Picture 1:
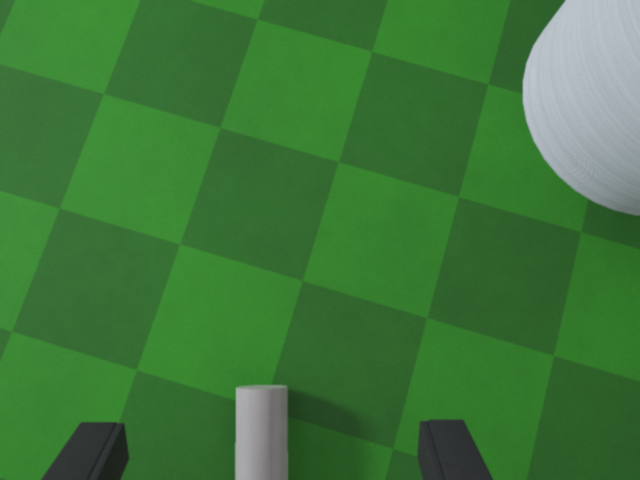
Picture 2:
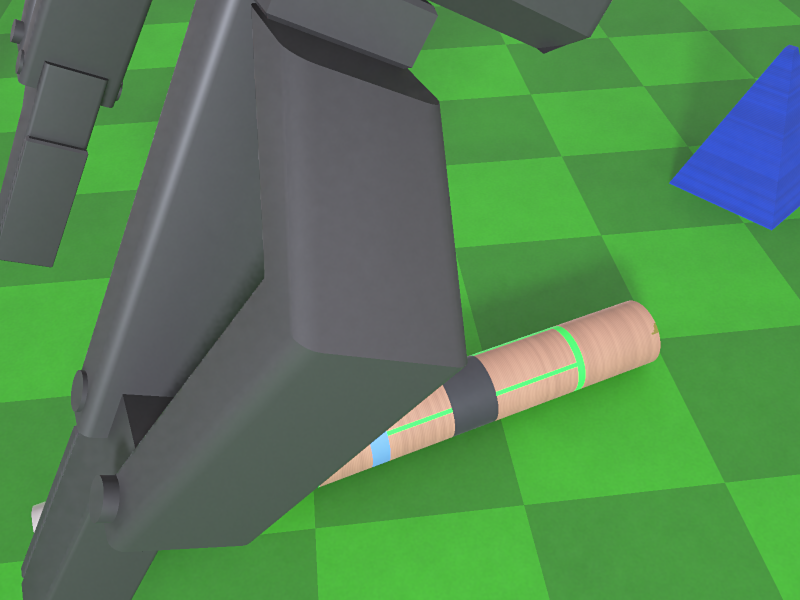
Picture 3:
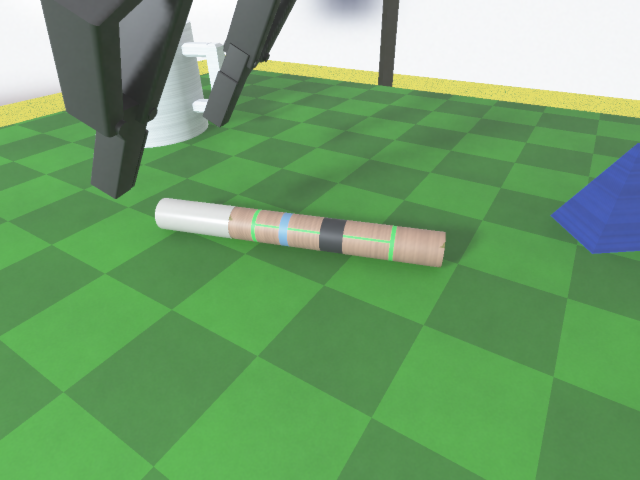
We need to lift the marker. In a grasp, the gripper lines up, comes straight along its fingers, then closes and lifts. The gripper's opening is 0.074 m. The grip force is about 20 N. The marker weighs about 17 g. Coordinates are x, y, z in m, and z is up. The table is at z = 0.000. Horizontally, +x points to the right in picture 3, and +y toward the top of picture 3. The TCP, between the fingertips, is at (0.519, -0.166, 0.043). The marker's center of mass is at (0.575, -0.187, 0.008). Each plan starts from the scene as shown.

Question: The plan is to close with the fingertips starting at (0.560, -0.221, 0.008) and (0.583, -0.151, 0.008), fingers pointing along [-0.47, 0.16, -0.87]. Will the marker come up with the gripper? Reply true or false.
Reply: true

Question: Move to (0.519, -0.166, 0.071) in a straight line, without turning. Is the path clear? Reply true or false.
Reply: true

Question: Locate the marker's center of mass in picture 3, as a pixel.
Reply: (292, 230)

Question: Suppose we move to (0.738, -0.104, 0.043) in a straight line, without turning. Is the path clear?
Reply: Yes.

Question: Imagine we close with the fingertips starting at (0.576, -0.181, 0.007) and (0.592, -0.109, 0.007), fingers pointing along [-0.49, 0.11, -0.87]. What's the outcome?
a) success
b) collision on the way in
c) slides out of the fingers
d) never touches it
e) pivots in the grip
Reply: b

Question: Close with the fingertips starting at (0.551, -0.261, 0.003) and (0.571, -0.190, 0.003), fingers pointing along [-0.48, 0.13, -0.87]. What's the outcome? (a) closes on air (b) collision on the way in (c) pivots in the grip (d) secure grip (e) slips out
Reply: b
